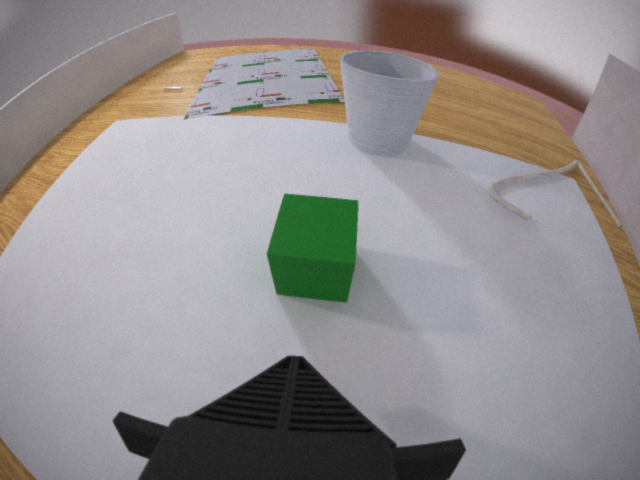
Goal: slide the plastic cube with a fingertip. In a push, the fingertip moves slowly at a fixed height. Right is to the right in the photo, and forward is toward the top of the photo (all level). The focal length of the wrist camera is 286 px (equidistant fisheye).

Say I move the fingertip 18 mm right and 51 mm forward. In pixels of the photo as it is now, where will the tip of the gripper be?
(333, 267)

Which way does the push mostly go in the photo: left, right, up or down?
up

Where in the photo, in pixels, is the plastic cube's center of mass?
(316, 249)

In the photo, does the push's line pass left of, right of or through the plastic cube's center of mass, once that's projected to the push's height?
Right of it

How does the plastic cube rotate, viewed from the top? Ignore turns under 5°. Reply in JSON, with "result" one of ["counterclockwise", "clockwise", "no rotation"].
{"result": "counterclockwise"}
